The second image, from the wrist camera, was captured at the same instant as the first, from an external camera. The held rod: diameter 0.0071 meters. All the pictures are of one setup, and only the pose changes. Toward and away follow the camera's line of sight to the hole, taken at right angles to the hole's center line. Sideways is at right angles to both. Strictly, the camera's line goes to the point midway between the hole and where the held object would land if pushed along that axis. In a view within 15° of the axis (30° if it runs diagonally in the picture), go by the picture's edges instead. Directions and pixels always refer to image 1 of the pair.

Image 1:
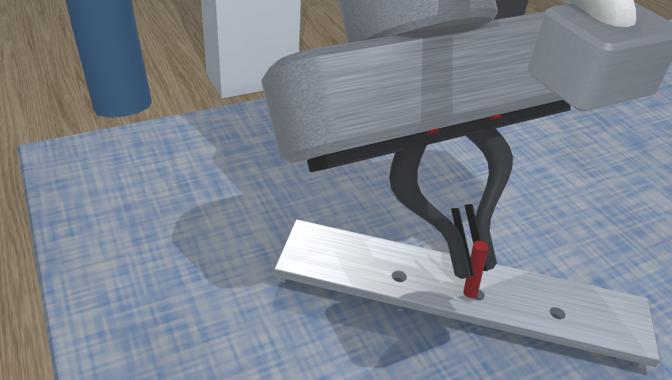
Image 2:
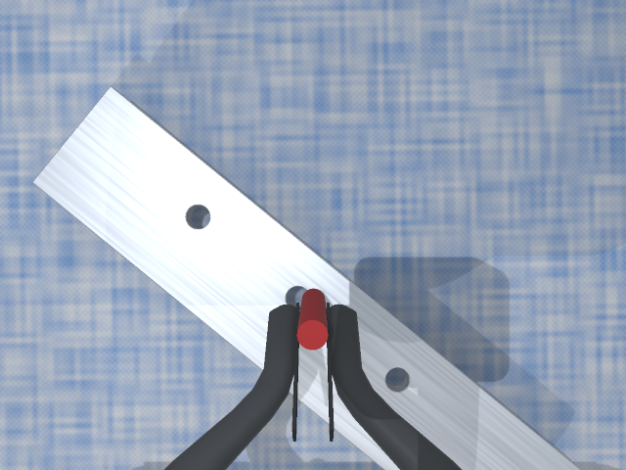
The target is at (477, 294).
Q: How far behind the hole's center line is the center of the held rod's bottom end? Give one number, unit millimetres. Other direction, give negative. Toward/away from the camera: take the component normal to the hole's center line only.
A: -4
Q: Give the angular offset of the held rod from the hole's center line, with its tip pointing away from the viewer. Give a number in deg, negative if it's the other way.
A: -4.6
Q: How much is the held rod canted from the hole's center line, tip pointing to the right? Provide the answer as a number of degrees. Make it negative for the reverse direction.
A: 4.5
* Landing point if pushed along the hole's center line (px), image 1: (469, 297)
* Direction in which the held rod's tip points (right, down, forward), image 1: [-0.03, 0.82, 0.57]

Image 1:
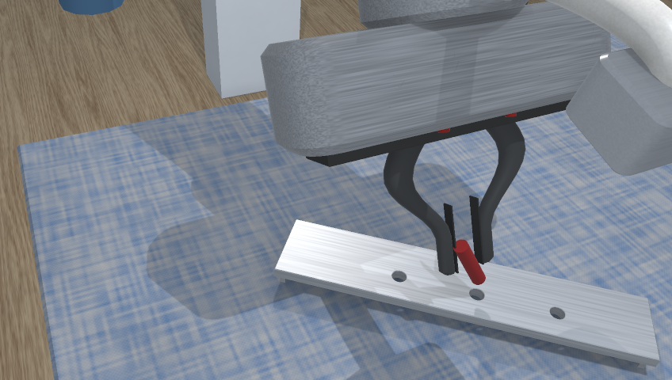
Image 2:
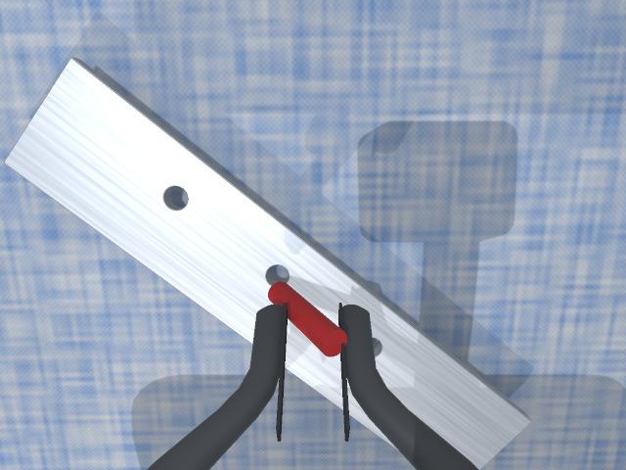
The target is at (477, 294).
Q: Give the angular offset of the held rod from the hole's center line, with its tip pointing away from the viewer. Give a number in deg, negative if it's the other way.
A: 20.5
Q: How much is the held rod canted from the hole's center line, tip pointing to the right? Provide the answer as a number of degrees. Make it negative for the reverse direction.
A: 23.3
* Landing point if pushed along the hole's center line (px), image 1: (473, 293)
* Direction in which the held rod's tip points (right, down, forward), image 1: [0.43, 0.59, 0.69]

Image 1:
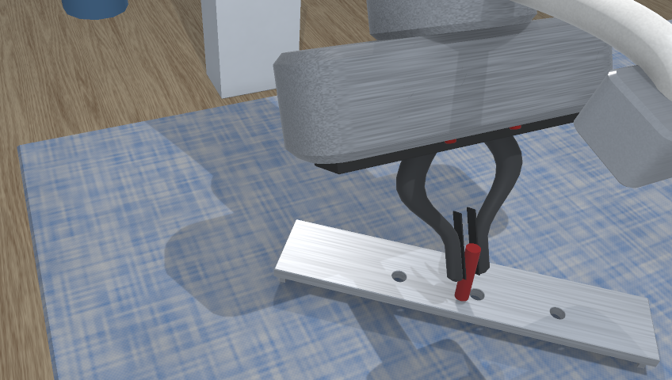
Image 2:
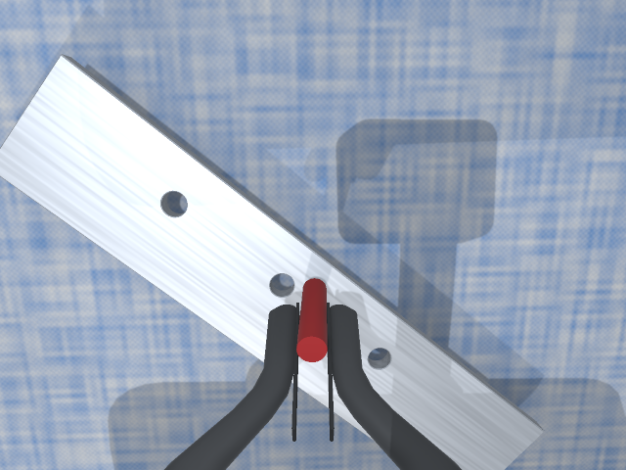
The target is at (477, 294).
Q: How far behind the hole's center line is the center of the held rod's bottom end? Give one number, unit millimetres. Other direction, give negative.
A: -7
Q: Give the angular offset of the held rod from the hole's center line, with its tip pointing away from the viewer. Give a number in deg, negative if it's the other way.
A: -6.9
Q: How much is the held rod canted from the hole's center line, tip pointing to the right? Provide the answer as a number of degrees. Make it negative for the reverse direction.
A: 3.2
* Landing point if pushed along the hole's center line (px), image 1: (460, 299)
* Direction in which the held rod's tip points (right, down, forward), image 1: [-0.07, 0.84, 0.55]

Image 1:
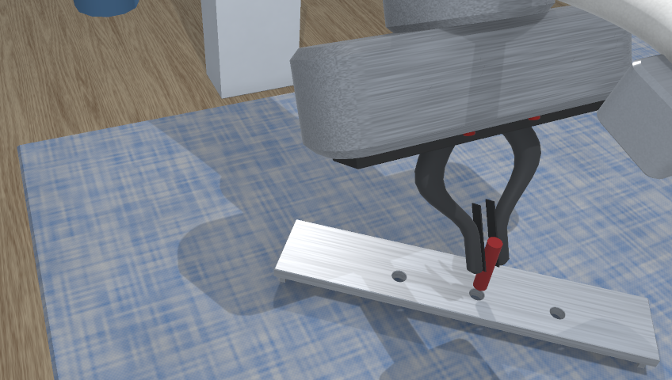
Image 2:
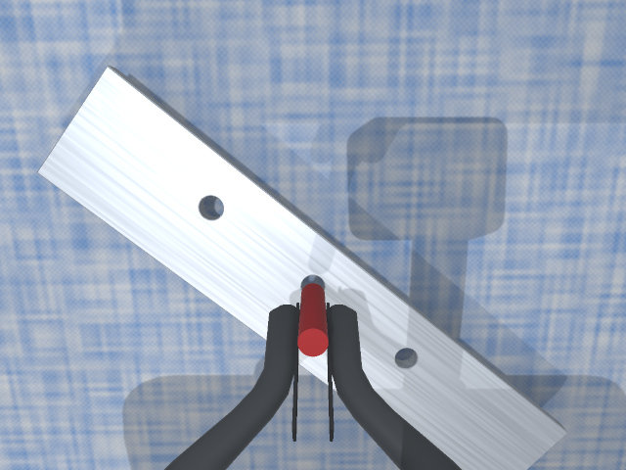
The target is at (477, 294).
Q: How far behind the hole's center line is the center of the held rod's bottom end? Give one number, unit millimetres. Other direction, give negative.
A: 0
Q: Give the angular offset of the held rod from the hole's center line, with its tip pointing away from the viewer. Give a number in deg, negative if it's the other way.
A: 0.0
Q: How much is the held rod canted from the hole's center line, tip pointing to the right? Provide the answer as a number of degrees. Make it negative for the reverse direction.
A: 0.0
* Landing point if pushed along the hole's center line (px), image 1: (477, 294)
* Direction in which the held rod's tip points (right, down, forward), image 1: [-0.07, 0.76, 0.65]

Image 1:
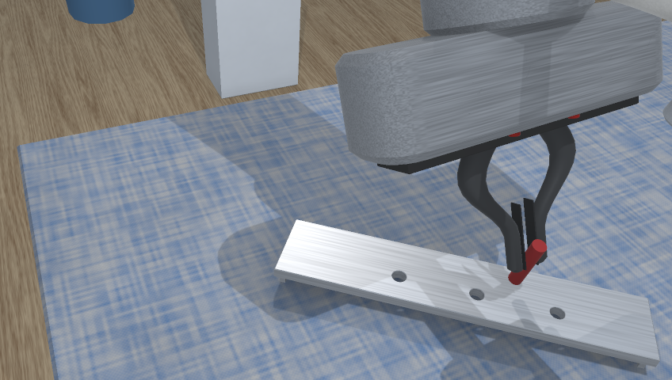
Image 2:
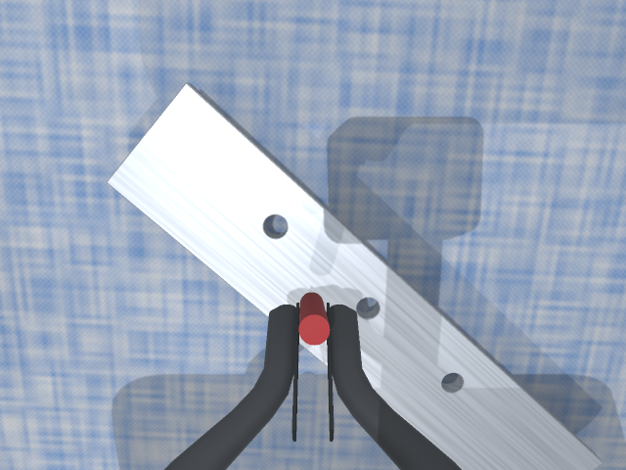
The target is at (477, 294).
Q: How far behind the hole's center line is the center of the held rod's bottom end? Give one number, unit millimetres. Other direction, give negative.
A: 12
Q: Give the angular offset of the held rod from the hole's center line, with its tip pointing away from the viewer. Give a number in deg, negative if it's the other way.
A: 7.7
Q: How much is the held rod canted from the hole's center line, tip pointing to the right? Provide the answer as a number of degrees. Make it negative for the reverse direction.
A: -8.4
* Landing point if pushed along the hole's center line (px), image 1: (510, 289)
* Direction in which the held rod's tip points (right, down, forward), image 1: [-0.14, 0.62, 0.77]
